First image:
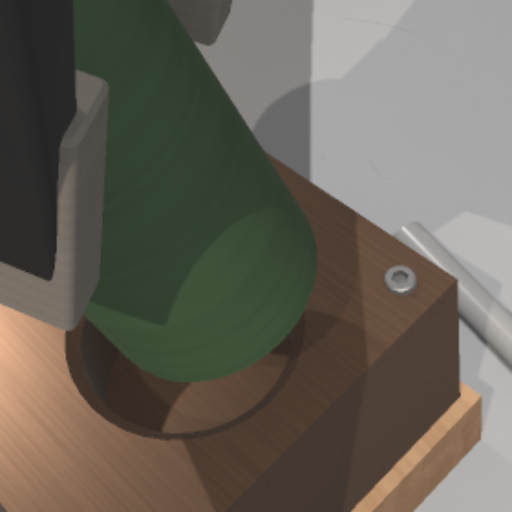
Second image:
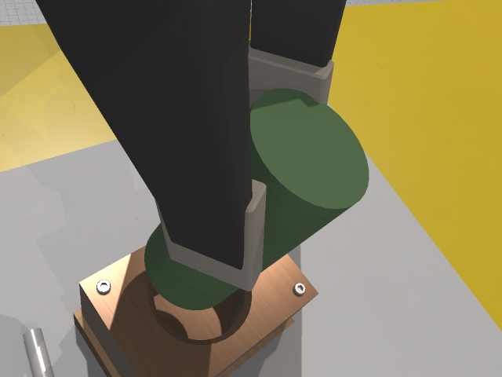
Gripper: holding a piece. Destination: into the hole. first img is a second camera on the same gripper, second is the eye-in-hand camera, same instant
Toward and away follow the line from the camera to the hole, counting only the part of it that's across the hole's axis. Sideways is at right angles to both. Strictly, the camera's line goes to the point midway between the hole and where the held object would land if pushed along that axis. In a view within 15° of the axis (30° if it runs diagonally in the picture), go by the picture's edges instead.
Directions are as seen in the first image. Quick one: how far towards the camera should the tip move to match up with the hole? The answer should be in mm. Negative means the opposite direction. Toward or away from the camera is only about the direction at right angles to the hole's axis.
-4
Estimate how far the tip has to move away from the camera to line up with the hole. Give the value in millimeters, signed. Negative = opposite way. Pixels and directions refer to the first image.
4
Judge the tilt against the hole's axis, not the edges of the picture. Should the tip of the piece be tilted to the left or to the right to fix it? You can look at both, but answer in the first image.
The tip should be tilted to the left.
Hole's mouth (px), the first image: (181, 325)
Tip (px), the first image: (206, 274)
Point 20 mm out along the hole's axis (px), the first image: (153, 246)
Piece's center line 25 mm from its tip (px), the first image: (124, 172)
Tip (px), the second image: (191, 262)
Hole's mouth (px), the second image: (201, 290)
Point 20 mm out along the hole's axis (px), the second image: (213, 269)
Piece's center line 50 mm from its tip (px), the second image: (274, 181)
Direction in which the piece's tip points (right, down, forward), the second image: [-0.49, 0.50, 0.72]
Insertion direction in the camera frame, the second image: [-0.27, 0.52, 0.81]
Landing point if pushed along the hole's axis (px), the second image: (183, 280)
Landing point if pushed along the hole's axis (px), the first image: (226, 337)
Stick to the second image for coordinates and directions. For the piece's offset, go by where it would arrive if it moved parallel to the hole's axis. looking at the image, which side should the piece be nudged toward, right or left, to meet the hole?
right
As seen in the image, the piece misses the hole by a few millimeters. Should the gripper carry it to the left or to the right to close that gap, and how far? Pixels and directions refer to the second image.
To the right, 7 mm
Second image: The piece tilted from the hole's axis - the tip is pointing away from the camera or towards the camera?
Towards
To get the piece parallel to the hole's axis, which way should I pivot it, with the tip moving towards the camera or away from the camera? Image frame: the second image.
Away
